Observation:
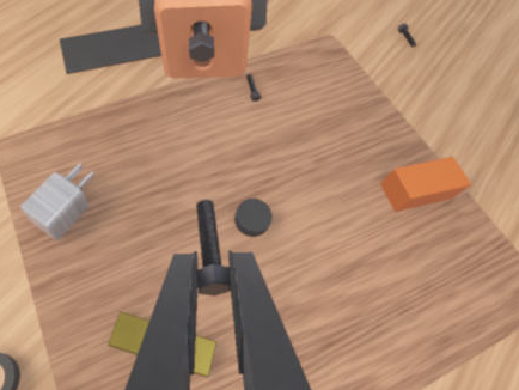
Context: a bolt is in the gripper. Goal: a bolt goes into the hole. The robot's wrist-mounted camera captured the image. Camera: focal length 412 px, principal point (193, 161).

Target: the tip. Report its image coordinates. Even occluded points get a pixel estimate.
(204, 204)
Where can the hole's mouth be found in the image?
(202, 62)
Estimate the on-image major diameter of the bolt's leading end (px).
18 px
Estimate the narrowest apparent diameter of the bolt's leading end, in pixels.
10 px
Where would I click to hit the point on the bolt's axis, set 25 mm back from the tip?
(213, 276)
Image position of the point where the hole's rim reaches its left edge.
(194, 63)
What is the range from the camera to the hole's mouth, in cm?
17.8 cm
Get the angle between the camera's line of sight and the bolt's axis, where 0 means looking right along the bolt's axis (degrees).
57.0 deg
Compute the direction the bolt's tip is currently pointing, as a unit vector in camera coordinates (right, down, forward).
[-0.08, -0.77, 0.63]
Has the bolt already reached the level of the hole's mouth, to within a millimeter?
no
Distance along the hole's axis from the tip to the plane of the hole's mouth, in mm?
67.1 mm
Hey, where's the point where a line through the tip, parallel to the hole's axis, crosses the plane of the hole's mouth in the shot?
(201, 54)
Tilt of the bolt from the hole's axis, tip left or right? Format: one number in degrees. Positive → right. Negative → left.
-4.6
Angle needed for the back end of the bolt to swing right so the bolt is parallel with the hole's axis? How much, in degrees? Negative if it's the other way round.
-4.6
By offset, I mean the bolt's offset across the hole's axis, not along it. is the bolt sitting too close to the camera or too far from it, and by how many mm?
too close to the camera, 4.7 mm
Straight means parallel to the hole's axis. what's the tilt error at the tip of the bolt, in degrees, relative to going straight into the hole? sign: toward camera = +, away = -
-8.6°
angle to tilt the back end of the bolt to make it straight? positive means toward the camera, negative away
-8.6°
